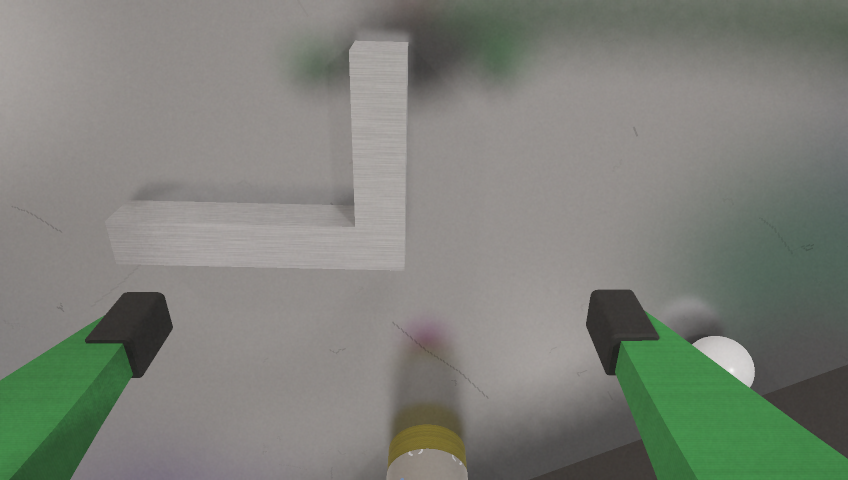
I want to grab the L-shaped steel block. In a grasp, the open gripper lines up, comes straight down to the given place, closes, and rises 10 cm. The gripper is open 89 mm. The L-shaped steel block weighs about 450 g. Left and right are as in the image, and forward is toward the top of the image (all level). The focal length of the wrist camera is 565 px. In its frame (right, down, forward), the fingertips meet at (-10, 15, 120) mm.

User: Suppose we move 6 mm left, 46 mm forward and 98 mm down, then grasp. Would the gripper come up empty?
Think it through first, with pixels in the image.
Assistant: Open fingertips: (240, 19) and (512, 18)
Their height above the table: 5 mm
Way in: clear.
Between the pads: nothing. They close 4 mm to the side of it.
Answer: Yes

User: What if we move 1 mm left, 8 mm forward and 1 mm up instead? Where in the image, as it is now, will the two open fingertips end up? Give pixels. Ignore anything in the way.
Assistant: (157, 280) and (590, 278)
